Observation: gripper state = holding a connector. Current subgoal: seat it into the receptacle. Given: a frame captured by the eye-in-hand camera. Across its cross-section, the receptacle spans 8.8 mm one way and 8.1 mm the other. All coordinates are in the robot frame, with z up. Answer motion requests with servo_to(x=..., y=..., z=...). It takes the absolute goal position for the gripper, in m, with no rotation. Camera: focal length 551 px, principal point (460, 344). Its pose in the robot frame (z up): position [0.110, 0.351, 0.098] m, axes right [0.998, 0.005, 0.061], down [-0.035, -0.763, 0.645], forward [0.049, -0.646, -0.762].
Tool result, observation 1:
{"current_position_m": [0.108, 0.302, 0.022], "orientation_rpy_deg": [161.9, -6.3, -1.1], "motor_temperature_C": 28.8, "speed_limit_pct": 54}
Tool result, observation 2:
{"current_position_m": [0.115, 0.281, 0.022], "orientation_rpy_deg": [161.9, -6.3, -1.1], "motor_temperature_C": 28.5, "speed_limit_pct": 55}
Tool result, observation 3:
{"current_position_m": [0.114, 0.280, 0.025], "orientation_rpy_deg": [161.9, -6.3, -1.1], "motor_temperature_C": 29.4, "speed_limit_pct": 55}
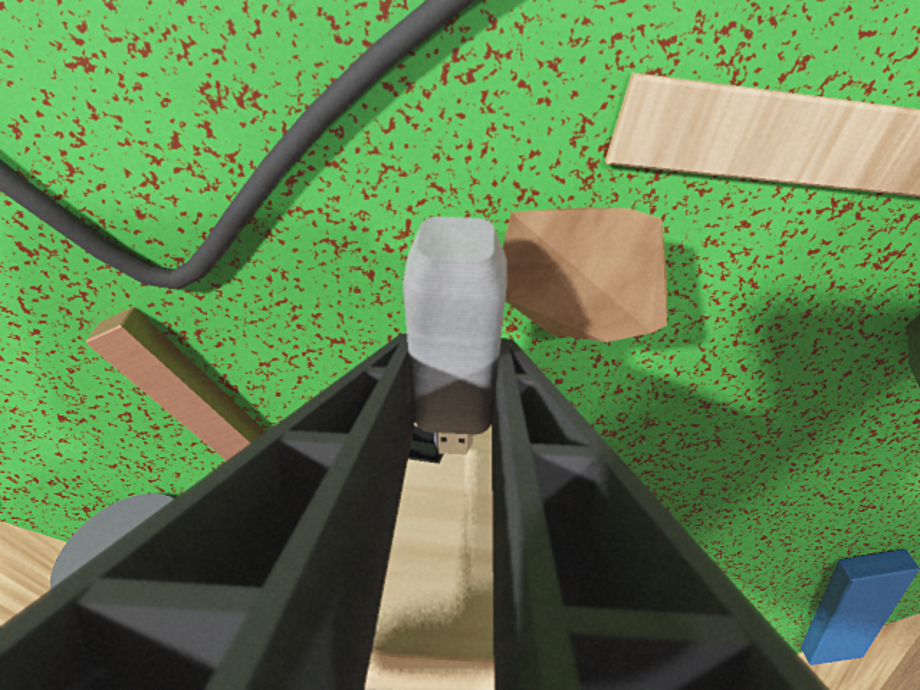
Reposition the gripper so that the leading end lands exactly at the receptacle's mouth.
servo_to(x=0.107, y=0.277, z=0.024)

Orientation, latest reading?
[161.9, -6.3, -1.1]
